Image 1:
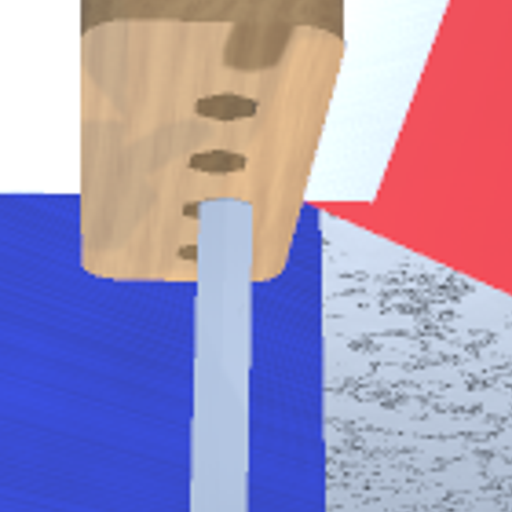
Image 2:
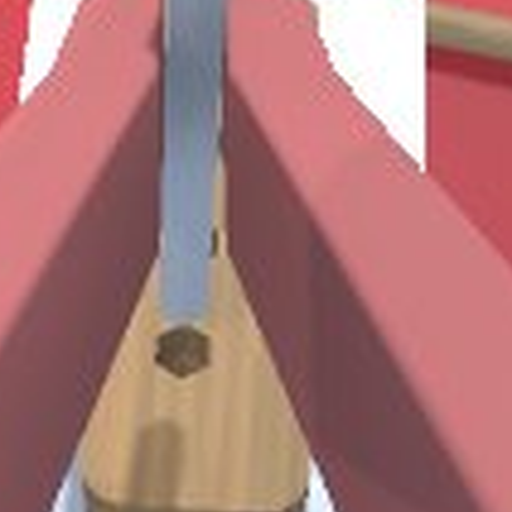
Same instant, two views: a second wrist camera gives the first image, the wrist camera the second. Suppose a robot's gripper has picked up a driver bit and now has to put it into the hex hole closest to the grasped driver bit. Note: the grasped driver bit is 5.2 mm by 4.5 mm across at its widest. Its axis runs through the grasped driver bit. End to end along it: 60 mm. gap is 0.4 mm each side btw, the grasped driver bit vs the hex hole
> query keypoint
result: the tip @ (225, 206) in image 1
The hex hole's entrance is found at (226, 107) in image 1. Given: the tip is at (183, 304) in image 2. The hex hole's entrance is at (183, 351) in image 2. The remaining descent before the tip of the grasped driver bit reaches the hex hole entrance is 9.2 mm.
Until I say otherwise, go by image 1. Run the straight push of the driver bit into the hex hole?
No. Twist the driver bit 3.5 degrees clockwise, as seen from its tail end. Then slide it straight in.
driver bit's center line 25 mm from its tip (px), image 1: (219, 496)
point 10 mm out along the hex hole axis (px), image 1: (225, 214)
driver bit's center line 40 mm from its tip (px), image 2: (193, 60)
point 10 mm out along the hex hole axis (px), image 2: (183, 301)
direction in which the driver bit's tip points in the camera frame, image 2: [-0.02, 0.65, 0.76]
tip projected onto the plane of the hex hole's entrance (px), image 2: (183, 350)
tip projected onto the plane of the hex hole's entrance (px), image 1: (226, 107)
